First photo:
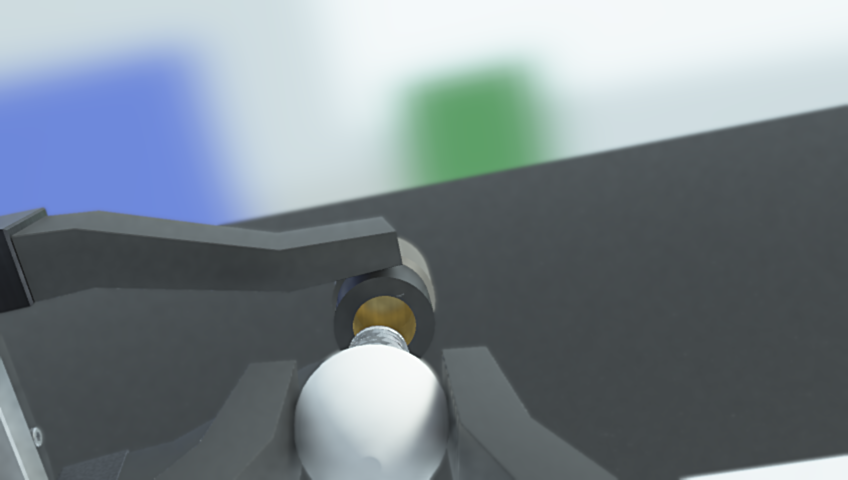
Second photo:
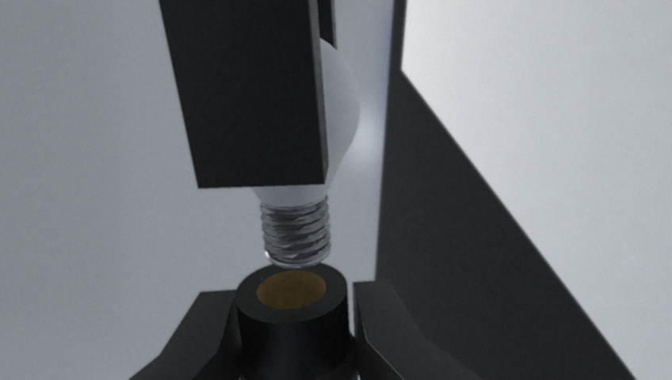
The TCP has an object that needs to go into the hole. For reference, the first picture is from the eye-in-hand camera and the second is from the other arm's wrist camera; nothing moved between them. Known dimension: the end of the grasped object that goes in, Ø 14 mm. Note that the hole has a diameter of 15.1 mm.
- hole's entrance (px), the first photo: [384, 325]
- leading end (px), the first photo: [378, 353]
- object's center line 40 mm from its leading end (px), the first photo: [370, 451]
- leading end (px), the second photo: [298, 251]
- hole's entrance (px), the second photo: [291, 288]
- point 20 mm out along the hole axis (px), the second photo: [283, 205]
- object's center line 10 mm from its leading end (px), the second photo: [294, 209]
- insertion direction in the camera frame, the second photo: [0.05, 0.92, 0.38]
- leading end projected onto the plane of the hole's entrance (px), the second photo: [302, 292]
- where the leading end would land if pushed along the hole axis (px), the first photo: [378, 336]

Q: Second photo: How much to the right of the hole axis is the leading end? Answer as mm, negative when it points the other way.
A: 2.2

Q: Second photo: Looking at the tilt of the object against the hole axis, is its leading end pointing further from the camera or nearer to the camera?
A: further

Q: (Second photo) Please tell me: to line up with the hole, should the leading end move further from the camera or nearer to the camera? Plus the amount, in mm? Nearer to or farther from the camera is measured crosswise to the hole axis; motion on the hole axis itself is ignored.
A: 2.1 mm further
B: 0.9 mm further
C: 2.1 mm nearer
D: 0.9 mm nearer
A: A
